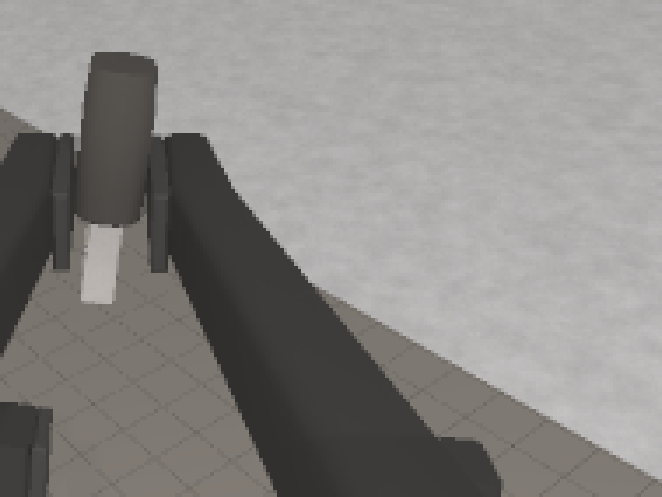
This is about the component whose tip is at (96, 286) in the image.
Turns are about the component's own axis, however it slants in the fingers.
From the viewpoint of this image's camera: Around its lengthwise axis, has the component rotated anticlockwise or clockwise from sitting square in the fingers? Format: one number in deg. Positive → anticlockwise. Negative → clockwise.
0

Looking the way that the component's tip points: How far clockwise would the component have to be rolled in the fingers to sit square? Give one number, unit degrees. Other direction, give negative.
0

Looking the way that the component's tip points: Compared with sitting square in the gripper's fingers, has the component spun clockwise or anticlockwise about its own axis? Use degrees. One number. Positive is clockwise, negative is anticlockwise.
0
